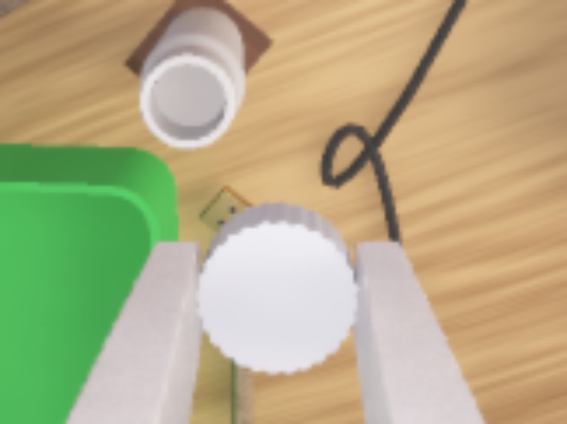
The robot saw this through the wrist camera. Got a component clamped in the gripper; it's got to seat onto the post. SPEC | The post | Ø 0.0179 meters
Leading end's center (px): (277, 273)
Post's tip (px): (187, 102)
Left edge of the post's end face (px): (139, 103)
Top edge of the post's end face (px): (186, 55)
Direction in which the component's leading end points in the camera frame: [0.00, -0.17, 0.99]
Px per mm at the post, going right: 5.4
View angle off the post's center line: 11°
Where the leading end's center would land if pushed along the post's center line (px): (271, 223)
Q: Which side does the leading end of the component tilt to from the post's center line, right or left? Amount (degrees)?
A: 3° right
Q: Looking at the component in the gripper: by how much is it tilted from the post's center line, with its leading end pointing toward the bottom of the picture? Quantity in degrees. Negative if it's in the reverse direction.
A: +3
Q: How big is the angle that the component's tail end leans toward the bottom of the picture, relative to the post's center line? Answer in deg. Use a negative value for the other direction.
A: -3
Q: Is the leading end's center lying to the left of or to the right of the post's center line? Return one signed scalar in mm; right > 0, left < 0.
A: +15.6
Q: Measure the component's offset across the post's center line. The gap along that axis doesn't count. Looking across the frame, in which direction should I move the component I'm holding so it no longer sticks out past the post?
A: To the left.
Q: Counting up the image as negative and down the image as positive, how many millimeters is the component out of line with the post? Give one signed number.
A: +23.9 mm
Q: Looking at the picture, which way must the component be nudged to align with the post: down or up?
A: Up
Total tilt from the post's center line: 5°
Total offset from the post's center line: 28.5 mm
